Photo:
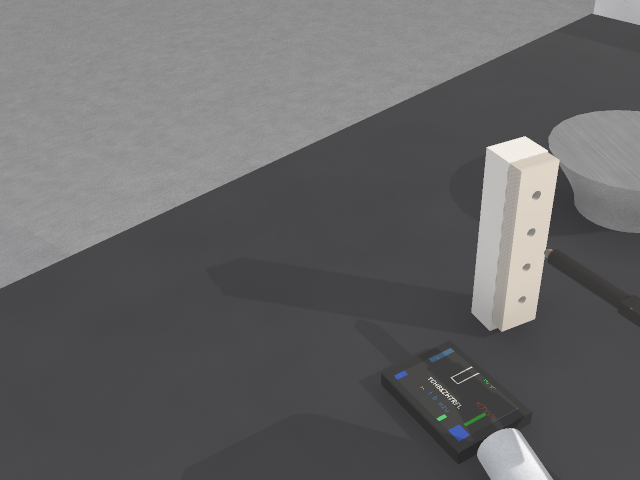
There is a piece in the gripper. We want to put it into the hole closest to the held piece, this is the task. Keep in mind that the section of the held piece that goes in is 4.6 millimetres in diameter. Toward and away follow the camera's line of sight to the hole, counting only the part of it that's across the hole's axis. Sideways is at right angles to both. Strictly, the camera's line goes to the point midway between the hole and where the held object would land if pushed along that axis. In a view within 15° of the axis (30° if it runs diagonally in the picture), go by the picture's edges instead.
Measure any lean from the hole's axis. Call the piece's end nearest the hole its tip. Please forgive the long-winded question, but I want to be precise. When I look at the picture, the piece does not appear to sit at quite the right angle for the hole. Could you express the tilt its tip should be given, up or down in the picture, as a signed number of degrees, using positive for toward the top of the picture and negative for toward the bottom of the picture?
+4°

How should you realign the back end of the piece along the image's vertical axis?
Tilt it down

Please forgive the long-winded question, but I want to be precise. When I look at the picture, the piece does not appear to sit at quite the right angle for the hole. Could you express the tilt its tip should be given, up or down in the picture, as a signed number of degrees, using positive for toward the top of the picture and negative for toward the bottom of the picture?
+4°

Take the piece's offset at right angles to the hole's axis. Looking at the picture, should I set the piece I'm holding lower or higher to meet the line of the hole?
higher

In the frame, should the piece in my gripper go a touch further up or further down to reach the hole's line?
up

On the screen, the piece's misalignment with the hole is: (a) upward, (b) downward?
(b) downward

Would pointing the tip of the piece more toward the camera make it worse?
Yes

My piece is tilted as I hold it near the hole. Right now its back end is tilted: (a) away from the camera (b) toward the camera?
a

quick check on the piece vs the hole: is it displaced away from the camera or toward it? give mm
away from the camera, 1.7 mm
